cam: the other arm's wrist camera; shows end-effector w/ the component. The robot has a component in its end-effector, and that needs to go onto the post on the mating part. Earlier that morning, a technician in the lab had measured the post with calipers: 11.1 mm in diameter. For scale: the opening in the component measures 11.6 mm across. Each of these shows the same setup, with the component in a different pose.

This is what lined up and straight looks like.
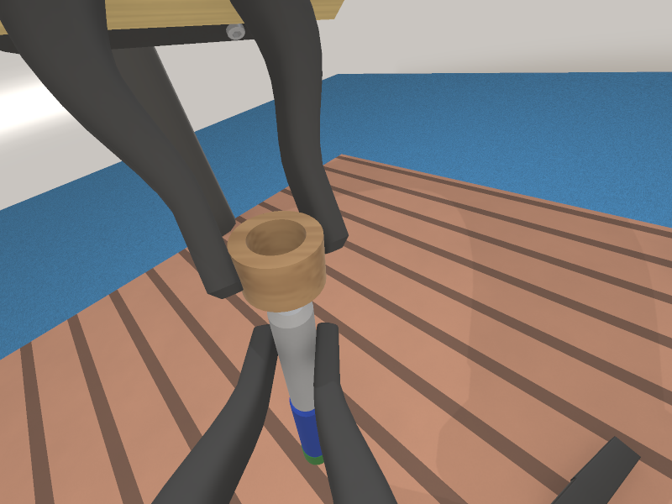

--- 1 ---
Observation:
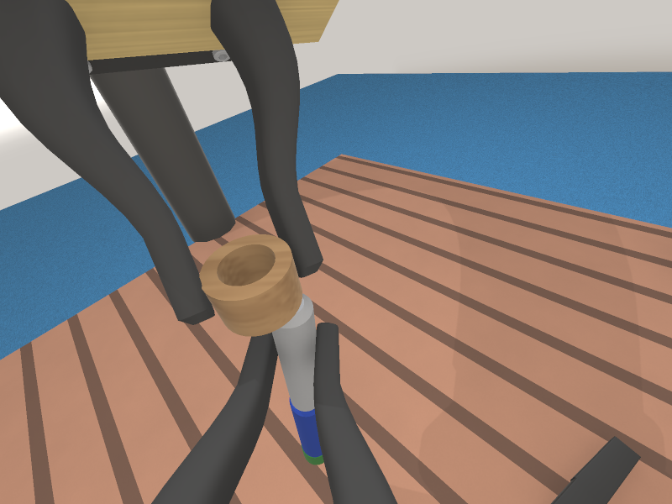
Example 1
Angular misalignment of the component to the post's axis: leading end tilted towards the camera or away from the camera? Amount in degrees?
Away, 1 degree

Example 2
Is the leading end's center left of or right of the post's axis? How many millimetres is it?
Left, 6 mm

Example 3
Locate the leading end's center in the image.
[262, 300]

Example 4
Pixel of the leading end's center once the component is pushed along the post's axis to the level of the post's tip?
[265, 309]

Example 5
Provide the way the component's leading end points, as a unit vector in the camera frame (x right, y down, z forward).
[0.10, 0.74, 0.66]

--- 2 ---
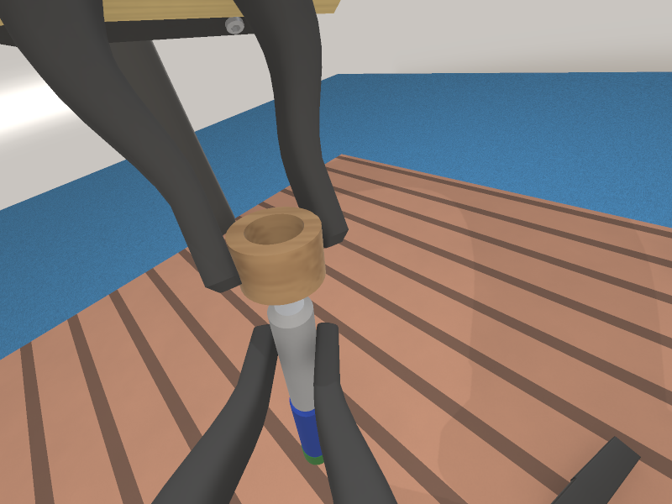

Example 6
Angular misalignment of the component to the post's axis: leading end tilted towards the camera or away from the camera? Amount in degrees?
Towards, 5 degrees

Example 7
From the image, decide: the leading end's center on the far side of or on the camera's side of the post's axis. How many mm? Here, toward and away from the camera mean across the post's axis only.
0 mm

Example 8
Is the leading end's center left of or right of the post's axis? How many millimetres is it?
0 mm

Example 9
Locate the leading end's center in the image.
[283, 275]

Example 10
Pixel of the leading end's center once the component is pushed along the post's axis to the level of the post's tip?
[289, 303]

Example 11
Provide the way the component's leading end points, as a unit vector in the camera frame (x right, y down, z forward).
[0.05, 0.83, 0.56]

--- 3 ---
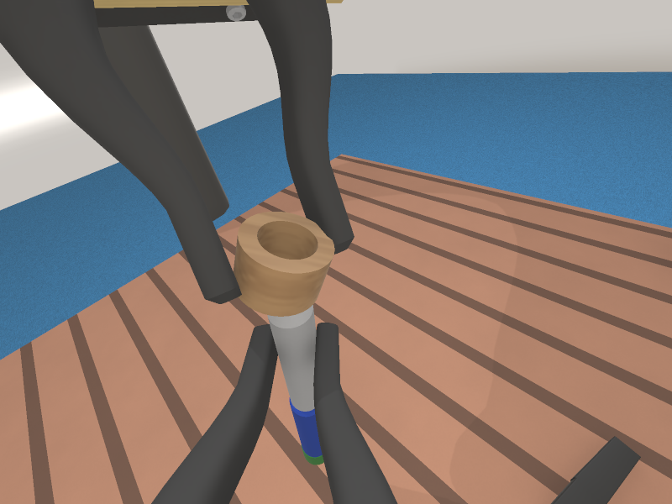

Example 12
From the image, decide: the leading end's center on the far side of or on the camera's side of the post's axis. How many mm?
Camera's side, 1 mm

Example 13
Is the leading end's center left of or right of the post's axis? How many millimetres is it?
Left, 2 mm

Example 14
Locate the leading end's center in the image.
[277, 282]

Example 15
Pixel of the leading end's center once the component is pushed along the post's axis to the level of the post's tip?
[283, 308]

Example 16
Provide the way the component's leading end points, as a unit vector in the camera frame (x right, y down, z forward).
[-0.29, 0.76, 0.58]

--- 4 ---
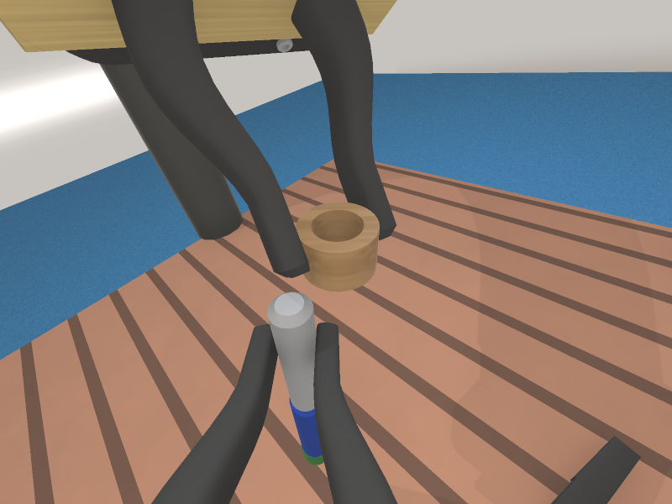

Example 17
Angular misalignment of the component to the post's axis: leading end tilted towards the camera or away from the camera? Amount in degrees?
Away, 2 degrees

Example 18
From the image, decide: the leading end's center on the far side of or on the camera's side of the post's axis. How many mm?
Far side, 6 mm

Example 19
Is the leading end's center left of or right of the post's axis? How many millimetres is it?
Right, 13 mm

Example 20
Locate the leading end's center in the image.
[338, 263]

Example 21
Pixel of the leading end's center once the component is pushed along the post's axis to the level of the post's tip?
[339, 278]

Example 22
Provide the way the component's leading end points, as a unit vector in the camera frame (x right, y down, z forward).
[0.03, 0.75, 0.66]

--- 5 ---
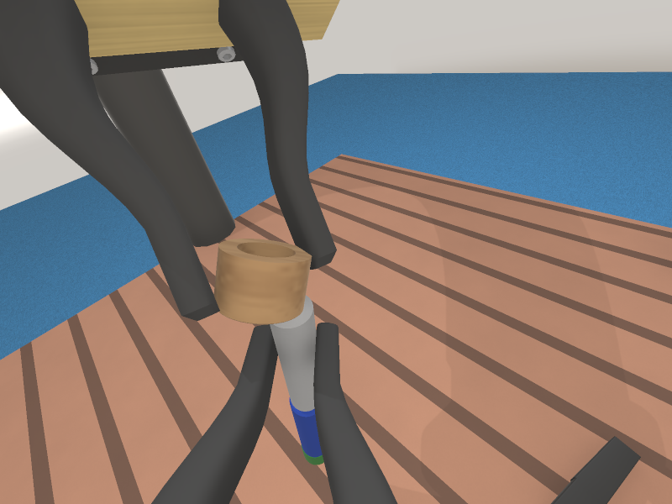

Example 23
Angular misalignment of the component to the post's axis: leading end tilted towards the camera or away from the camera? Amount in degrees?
Towards, 23 degrees

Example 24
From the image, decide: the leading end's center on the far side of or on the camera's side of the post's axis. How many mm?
Camera's side, 3 mm

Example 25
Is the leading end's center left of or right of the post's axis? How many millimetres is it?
Left, 6 mm

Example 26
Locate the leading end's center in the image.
[260, 304]

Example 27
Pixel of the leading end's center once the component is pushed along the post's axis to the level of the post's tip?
[265, 321]

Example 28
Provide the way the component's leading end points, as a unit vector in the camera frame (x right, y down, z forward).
[-0.17, 0.97, 0.19]

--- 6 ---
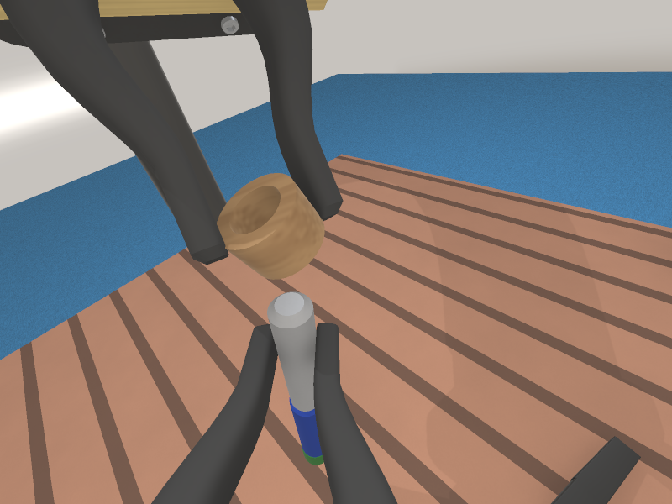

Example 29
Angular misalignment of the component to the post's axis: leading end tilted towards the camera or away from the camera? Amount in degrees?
Away, 9 degrees

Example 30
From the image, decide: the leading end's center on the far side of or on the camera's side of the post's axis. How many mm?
Far side, 5 mm

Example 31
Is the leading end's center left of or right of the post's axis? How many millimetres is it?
Right, 2 mm

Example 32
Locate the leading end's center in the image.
[288, 242]

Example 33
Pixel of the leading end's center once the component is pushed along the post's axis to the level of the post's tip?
[295, 286]

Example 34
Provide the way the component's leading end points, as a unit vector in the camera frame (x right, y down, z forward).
[0.41, 0.53, 0.74]

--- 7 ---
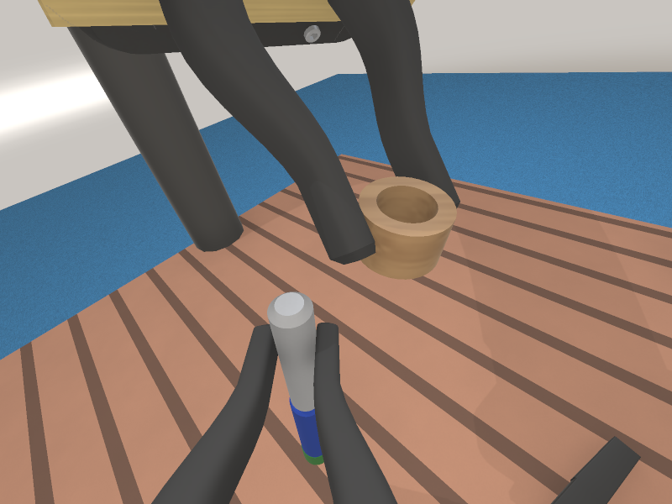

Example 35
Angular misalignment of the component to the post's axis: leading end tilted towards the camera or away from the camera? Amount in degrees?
Away, 7 degrees

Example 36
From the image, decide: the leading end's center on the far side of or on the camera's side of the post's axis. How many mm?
Far side, 4 mm

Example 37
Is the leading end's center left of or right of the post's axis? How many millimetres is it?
Right, 25 mm

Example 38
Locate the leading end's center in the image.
[396, 247]

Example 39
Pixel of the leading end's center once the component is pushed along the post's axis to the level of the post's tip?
[390, 288]

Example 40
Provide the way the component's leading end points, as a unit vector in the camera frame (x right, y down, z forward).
[-0.03, 0.70, 0.71]
